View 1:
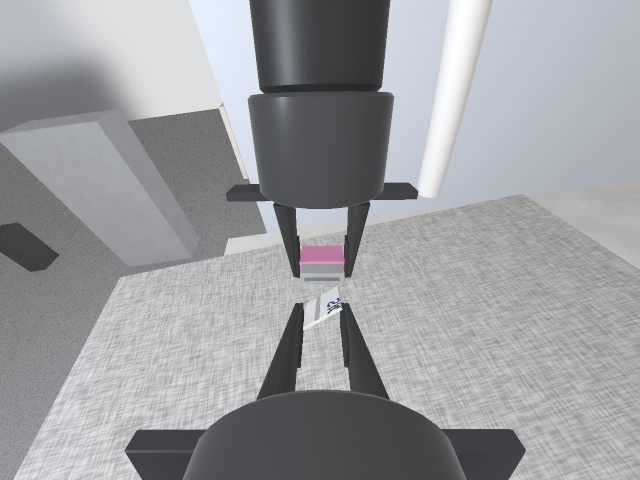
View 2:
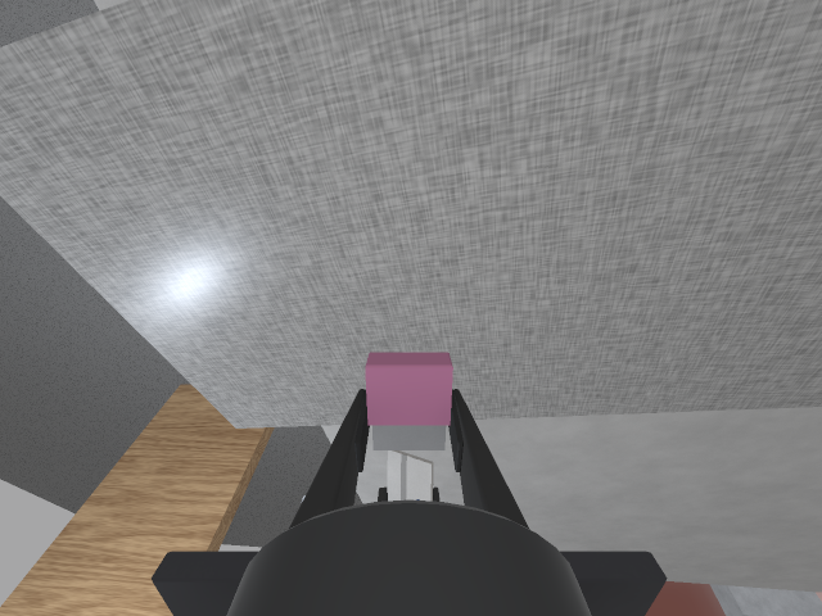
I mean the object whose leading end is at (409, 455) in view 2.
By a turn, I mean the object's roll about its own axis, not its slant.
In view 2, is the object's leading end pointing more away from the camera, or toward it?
Toward

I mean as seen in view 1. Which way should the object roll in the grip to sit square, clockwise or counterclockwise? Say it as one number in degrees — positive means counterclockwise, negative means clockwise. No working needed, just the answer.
-30.4

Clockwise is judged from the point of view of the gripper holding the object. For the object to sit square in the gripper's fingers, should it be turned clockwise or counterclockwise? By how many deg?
30.4 degrees clockwise

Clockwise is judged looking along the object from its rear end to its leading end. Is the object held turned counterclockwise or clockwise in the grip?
Counterclockwise
